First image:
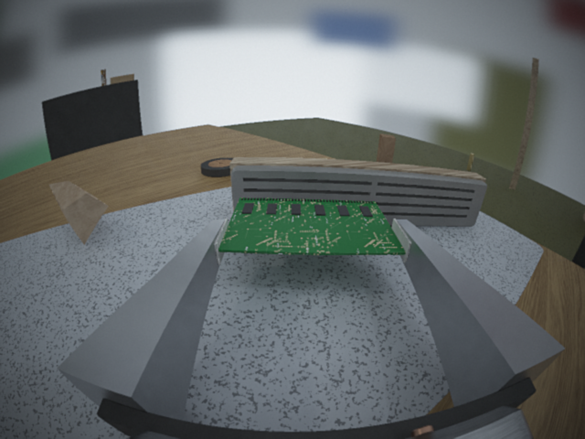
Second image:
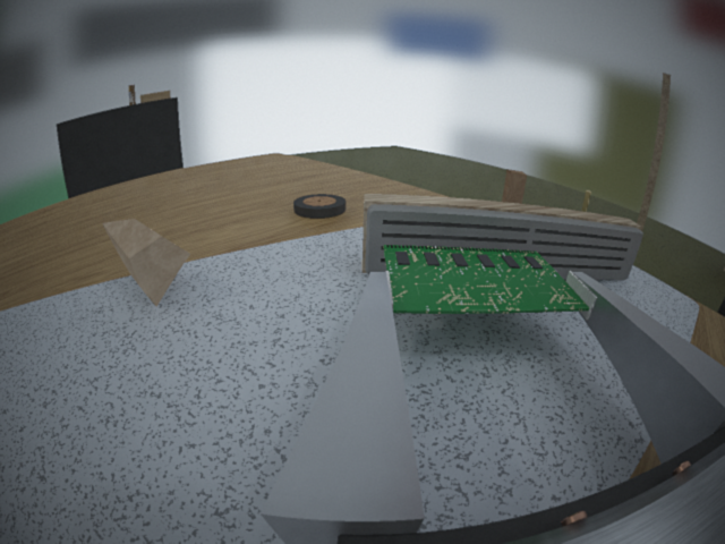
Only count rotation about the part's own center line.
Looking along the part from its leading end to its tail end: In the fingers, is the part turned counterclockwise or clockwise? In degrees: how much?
counterclockwise, 2°
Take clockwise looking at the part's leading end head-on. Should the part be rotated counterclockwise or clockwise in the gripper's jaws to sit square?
clockwise
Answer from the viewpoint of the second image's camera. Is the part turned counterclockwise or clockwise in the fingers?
clockwise
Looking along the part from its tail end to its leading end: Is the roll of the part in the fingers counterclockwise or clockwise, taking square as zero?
clockwise
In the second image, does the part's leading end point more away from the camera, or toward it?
away
